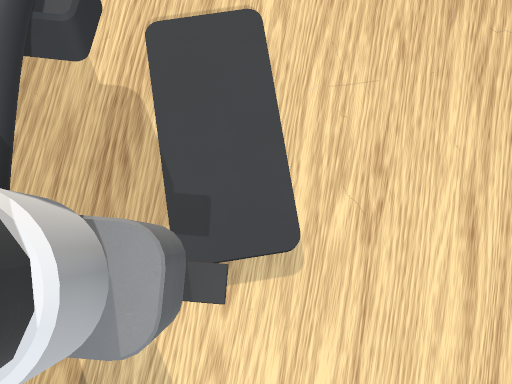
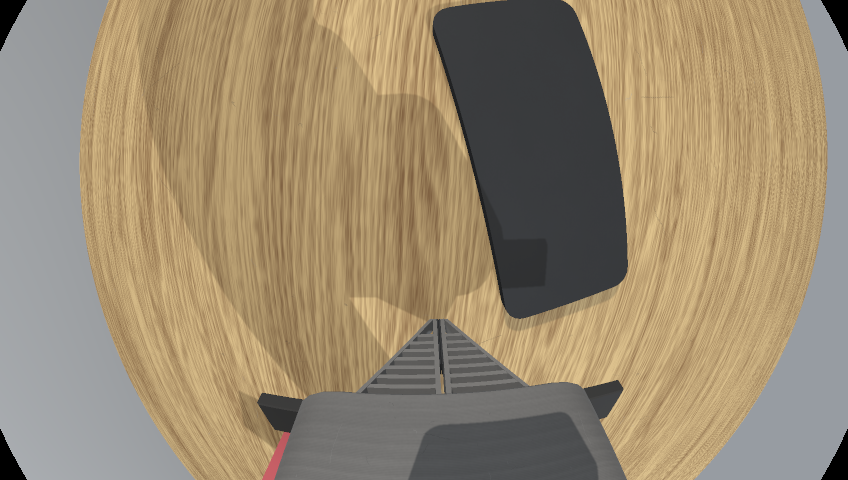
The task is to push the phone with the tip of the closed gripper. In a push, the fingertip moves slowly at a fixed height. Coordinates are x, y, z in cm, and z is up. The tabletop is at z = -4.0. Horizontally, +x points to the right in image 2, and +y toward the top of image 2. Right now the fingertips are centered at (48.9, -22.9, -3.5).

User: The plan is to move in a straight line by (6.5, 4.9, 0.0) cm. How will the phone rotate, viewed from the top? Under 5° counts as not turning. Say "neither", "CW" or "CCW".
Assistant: CCW

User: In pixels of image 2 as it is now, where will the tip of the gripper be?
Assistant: (572, 229)
